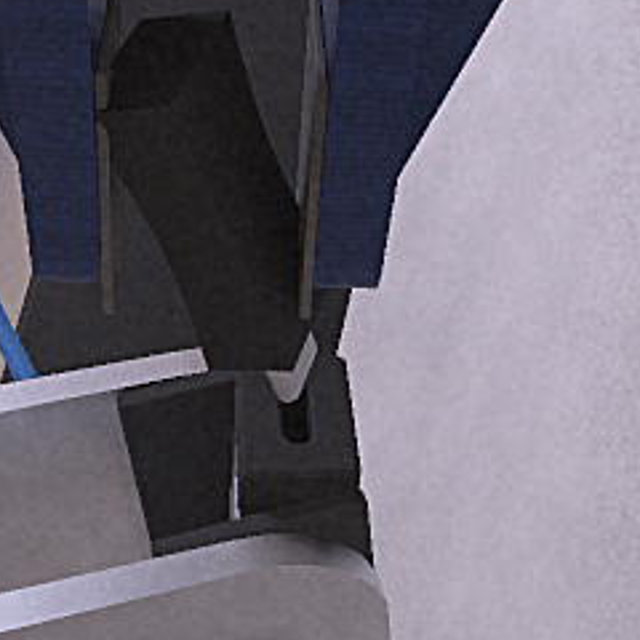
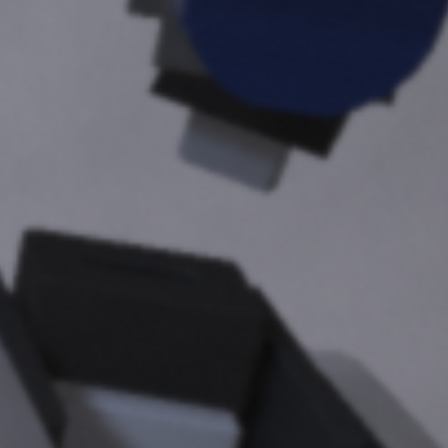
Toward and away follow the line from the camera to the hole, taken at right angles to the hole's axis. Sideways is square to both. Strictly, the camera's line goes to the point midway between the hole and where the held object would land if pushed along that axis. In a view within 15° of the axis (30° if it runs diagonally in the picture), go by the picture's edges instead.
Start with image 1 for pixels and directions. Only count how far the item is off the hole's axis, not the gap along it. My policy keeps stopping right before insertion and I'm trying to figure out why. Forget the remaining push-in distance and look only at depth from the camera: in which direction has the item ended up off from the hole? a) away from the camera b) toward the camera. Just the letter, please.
b
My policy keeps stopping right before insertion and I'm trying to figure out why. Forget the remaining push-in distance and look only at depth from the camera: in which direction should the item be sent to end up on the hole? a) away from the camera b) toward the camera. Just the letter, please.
a
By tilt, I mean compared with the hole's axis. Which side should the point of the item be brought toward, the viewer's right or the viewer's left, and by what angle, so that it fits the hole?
The viewer's left, 22°
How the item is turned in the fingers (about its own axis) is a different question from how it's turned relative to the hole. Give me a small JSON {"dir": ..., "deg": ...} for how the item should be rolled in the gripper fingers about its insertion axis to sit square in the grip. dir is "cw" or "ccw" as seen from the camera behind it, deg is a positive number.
{"dir": "ccw", "deg": 20}
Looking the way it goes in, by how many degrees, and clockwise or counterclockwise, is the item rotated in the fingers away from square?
It's rotated 20° clockwise away from square.
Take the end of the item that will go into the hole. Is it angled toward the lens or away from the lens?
Away from the lens
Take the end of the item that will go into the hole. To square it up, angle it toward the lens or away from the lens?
Toward the lens
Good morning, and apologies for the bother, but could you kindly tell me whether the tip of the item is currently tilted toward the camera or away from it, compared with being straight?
Away
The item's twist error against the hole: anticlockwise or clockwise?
The twist error is clockwise.
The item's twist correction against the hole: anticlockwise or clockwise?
The twist correction is anticlockwise.
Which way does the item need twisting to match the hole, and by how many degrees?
Counterclockwise, 23°
